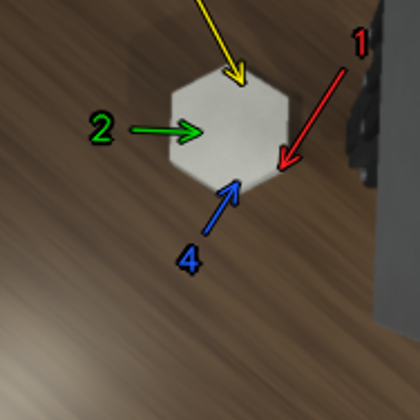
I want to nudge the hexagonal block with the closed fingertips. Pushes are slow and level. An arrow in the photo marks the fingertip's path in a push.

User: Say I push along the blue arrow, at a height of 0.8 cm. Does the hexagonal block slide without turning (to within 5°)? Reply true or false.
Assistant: false
